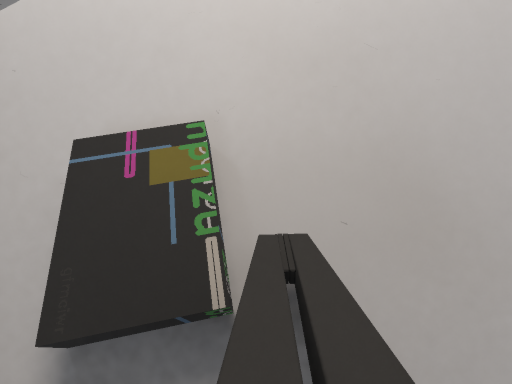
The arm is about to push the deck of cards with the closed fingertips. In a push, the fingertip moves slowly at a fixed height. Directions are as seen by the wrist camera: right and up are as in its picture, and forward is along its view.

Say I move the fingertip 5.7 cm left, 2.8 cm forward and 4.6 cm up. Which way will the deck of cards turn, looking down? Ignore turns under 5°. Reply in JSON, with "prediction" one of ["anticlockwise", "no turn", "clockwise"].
{"prediction": "anticlockwise"}
